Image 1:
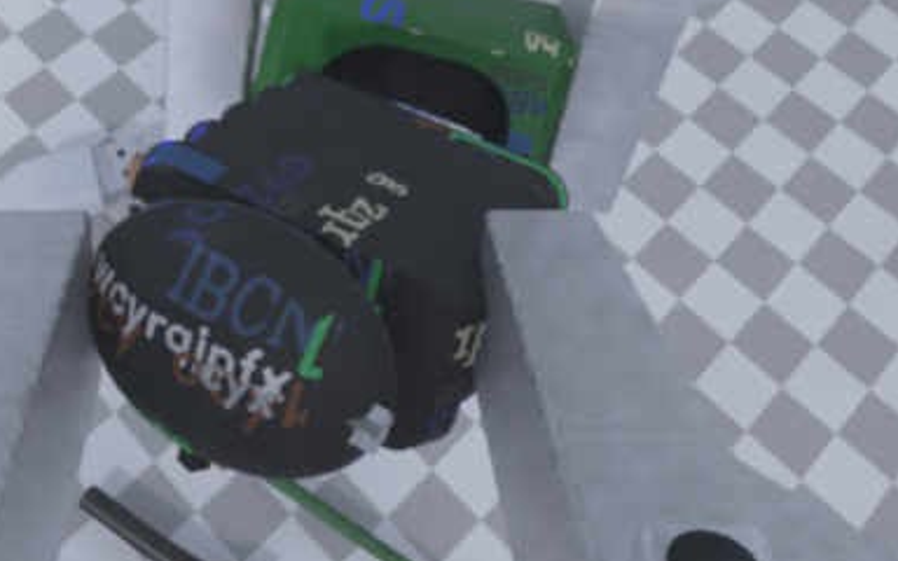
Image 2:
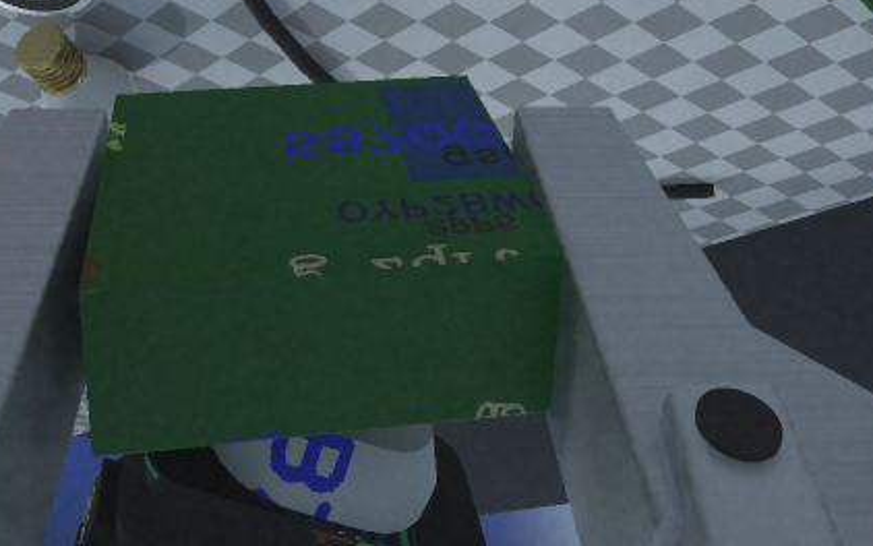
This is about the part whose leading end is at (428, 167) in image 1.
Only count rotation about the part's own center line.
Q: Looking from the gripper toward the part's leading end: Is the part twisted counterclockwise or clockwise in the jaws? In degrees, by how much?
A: clockwise, 14 degrees

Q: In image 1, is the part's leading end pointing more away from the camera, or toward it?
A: away

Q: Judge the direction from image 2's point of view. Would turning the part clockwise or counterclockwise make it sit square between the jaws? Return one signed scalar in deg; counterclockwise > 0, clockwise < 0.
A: -14

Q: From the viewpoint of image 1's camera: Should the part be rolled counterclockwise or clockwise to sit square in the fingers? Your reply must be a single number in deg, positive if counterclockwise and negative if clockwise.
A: 14

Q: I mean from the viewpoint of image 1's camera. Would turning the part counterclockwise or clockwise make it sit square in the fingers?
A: counterclockwise

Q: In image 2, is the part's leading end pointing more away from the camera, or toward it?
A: toward
